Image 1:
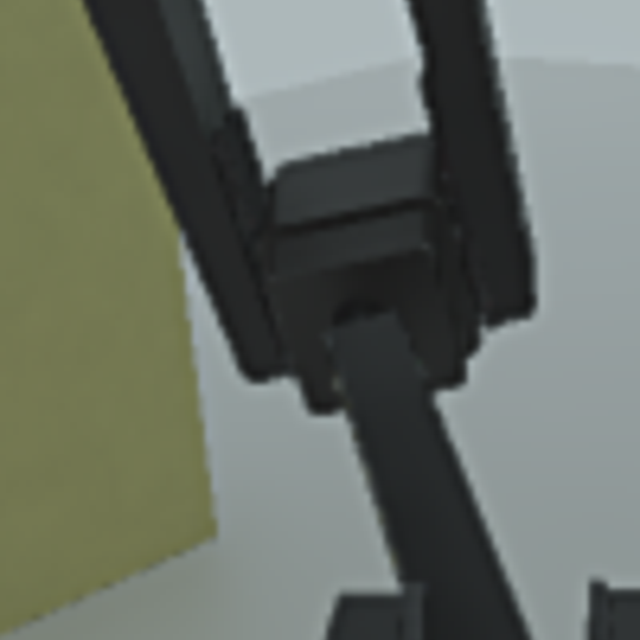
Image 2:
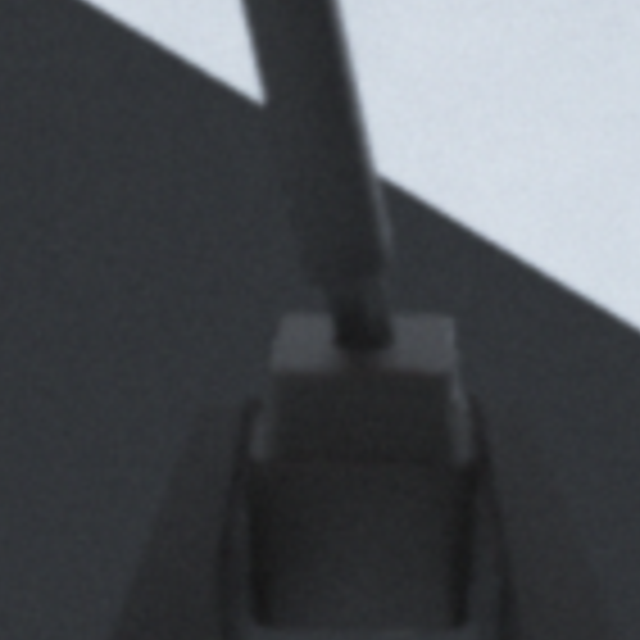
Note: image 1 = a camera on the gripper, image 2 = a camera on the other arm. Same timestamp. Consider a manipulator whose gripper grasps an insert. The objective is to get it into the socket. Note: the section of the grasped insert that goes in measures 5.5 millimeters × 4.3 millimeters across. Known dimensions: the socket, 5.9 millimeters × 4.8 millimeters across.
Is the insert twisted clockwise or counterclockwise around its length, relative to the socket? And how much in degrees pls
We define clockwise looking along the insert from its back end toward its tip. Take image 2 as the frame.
Can't tell exactly from this view: probably between 13° clockwise and 18° counterclockwise. I'd look again from closer, or from another side.
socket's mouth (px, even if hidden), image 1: (368, 334)
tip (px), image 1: (358, 320)
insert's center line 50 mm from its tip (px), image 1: (462, 614)
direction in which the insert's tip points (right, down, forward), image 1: [-0.23, -0.41, 0.88]
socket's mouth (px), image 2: (362, 340)
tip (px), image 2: (366, 341)
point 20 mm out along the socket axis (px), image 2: (363, 129)
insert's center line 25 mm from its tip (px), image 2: (307, 74)
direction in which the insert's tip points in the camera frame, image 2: [0.21, 0.96, 0.20]
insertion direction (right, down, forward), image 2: [0.00, 0.98, 0.21]
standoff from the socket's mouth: 0.7 mm
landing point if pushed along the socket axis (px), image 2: (366, 348)
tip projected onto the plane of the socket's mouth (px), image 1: (358, 317)
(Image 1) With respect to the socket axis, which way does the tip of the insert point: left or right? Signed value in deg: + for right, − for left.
-11
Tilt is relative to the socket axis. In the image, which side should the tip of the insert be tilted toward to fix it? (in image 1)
Right
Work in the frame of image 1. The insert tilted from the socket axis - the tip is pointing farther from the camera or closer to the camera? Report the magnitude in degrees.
farther, 4°
